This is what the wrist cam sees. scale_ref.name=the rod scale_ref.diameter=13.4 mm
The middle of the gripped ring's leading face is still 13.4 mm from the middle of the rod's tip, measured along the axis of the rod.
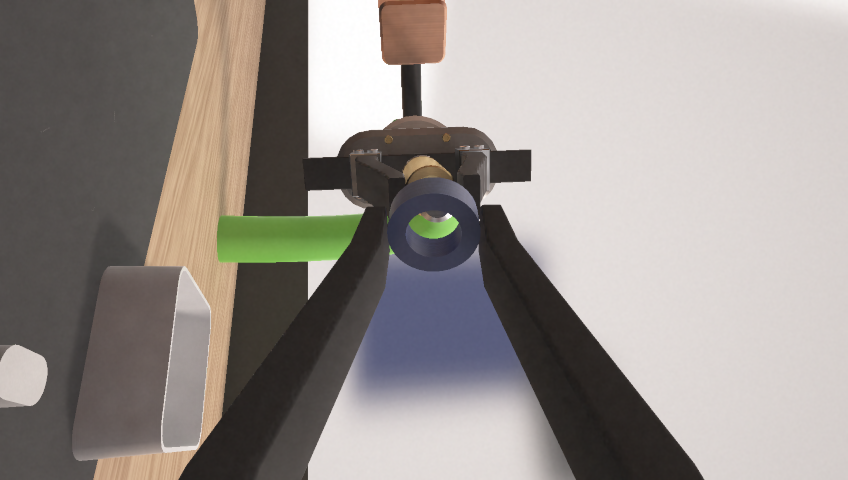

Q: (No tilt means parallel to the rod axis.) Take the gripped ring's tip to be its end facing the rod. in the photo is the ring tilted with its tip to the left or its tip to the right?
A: right

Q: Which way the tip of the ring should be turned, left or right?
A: It should be turned to the left.

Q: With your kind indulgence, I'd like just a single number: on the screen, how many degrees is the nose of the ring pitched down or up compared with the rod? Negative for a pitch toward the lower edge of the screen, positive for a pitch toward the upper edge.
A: +20°

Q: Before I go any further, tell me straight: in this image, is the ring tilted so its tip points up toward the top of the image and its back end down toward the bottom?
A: Yes

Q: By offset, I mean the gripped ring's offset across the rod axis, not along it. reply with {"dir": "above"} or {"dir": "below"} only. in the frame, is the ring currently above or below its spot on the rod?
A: {"dir": "below"}

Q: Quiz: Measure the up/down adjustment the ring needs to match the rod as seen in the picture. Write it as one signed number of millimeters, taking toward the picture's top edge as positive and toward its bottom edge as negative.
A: +2 mm
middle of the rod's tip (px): (437, 204)
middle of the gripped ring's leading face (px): (433, 216)
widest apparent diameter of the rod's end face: 28 px
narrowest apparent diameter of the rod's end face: 27 px
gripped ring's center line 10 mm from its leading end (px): (433, 234)
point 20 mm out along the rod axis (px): (443, 215)
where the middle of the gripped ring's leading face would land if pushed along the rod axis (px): (430, 208)
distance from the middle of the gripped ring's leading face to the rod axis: 3 mm
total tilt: 20°
